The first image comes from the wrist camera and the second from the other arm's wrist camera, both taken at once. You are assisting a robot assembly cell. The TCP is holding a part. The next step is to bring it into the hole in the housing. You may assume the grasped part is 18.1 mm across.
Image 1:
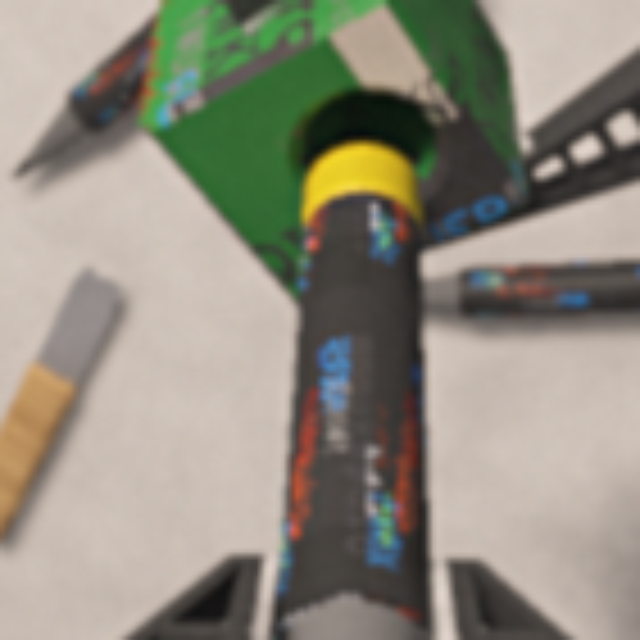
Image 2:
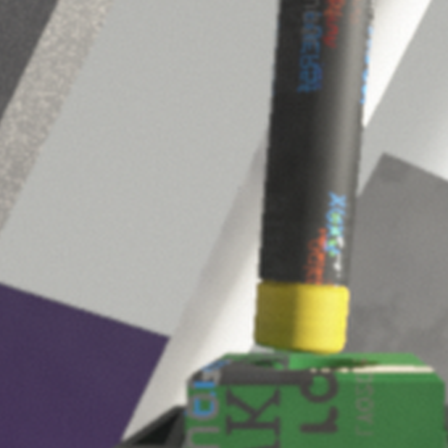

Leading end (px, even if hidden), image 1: (363, 193)
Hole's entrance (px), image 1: (369, 155)
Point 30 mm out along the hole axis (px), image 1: (370, 284)
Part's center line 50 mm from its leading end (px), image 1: (359, 402)
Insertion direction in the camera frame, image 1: [0.00, -0.77, 0.64]
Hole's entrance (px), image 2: (316, 363)
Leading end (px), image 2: (296, 348)
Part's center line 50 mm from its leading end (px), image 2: (319, 87)
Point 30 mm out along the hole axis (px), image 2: (317, 206)
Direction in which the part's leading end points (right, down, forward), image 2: [-0.09, 0.99, 0.13]
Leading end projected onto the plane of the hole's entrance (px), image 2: (296, 361)
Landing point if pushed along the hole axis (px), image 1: (363, 182)

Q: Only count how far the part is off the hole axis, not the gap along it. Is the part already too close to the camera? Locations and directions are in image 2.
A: No

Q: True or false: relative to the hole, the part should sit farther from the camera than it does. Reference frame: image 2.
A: False

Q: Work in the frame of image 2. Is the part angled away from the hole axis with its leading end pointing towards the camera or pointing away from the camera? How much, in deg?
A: Away, 2°

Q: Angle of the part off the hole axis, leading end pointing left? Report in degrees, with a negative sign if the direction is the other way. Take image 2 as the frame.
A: 5

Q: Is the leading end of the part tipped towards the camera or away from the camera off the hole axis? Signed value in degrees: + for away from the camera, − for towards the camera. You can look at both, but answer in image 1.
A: 5

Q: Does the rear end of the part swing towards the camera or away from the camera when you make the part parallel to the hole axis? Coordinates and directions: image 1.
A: Away
